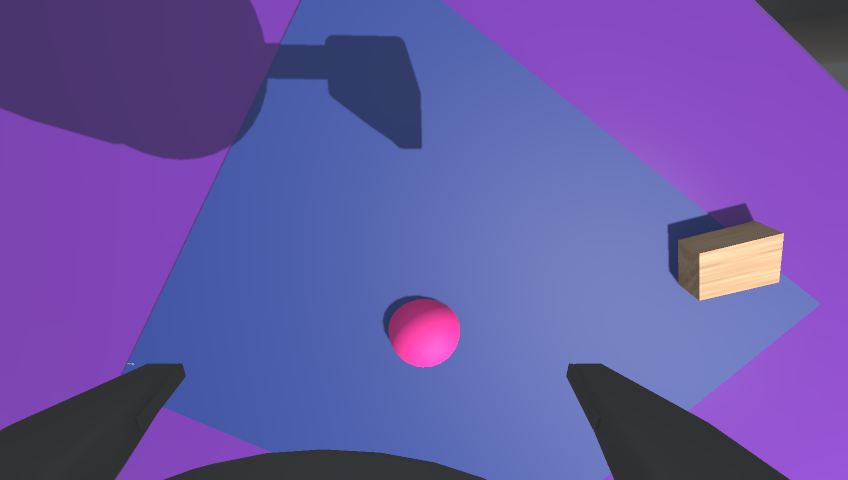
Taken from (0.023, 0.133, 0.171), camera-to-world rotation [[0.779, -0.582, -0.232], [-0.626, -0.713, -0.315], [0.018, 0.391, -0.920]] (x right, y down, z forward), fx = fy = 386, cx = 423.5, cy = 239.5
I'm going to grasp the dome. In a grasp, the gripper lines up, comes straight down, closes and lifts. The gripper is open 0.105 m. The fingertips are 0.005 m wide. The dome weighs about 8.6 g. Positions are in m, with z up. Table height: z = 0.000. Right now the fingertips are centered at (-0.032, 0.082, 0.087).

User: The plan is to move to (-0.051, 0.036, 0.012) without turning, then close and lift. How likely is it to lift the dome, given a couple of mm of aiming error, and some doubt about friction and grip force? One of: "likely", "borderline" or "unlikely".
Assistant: borderline

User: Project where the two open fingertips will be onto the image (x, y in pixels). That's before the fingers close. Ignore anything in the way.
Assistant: (320, 339) and (529, 340)

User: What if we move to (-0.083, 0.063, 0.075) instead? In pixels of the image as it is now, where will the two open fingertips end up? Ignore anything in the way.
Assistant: (156, 454) and (458, 453)

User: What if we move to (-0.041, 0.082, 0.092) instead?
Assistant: (153, 399) and (547, 398)

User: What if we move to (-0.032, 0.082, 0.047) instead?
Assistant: (244, 293) and (528, 295)
